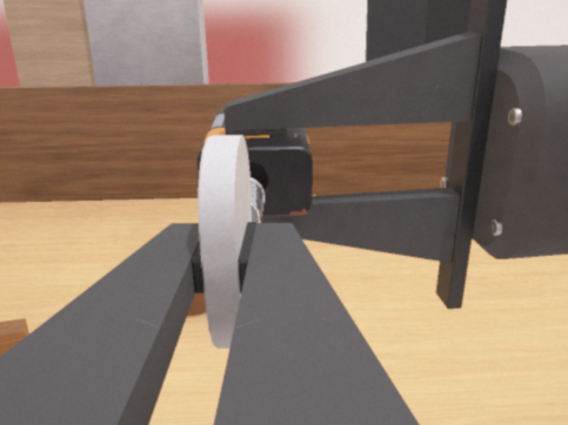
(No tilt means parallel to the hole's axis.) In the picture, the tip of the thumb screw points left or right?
right

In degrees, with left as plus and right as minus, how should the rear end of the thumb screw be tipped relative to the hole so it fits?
-3°

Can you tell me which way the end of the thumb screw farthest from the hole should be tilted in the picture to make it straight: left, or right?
Right

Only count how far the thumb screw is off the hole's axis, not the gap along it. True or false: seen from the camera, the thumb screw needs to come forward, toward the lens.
False
